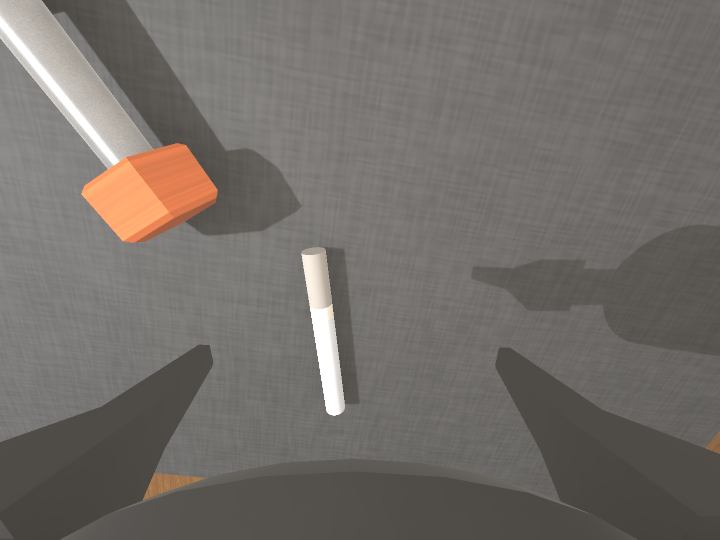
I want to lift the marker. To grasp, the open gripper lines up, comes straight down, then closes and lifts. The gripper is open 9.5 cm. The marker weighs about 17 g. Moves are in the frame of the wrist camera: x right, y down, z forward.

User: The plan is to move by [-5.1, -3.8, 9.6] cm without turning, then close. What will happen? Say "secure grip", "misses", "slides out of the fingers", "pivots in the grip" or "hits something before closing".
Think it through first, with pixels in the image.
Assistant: Open fingertips: [208, 254] and [352, 255]
Their height above the table: 1.2 cm
Way in: clear.
The fingers overlap it by 0.5 cm from their tips.
They meet a corner or a slope.
That's too steep for friction to hold.
Answer: slides out of the fingers
